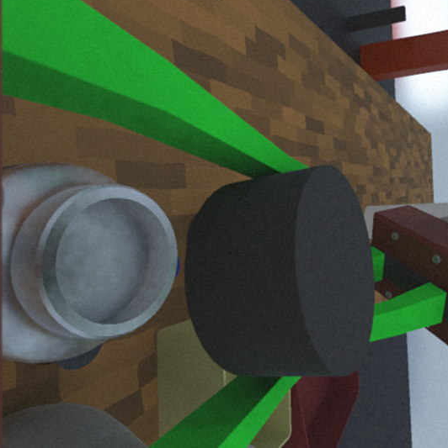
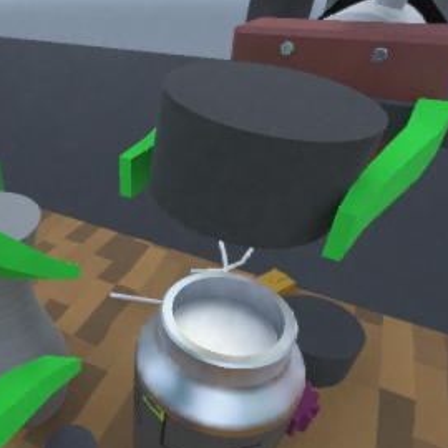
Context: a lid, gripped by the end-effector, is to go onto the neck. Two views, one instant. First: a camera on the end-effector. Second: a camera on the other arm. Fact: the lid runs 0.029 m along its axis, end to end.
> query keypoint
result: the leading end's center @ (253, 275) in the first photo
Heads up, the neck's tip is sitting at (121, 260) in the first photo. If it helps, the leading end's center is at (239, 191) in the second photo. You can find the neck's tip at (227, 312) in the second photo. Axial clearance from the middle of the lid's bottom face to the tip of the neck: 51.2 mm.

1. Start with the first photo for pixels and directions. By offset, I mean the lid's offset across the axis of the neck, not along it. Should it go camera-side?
Yes.
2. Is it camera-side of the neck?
No.
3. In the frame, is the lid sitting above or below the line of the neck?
Below
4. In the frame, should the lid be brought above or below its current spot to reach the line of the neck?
Above
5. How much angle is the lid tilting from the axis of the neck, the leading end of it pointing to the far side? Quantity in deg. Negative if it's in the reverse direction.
1
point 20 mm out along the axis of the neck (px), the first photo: (168, 260)
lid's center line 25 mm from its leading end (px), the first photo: (330, 267)
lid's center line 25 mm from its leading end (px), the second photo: (265, 109)
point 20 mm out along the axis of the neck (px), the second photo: (236, 272)
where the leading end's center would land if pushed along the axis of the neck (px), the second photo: (215, 309)
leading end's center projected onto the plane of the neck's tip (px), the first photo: (125, 272)
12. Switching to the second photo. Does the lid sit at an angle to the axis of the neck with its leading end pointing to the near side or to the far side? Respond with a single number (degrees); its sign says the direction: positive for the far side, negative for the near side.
2
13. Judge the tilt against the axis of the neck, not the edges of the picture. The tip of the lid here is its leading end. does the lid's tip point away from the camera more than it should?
yes
